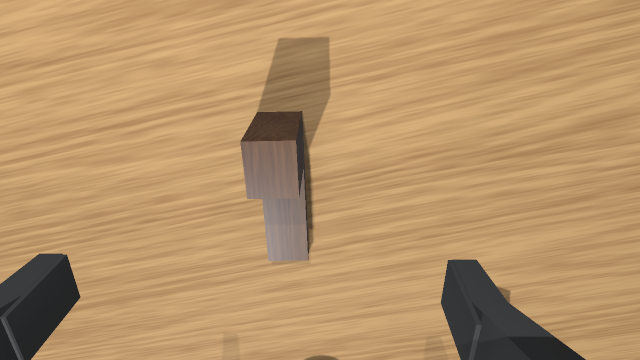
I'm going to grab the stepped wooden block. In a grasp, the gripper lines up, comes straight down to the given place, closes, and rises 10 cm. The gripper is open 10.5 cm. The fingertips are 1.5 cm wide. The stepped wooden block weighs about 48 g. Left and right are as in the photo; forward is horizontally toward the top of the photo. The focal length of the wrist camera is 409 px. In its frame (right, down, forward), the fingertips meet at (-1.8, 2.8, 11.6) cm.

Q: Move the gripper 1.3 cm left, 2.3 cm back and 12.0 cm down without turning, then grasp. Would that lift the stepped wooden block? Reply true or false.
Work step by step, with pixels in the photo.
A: Open fingertips: (180, 174) and (363, 176)
Their height above the table: 4.3 cm
Way in: clear.
The fingers overlap it by 1.2 cm from their tips.
Width at the pads: 2.9 cm
Once gripped, the pads press on it head-on.
Weight: about 48 g
Center of mass: (279, 173), 0.8 cm horizontally from the middle of where it's gripped
The pads can hold that.
Answer: true
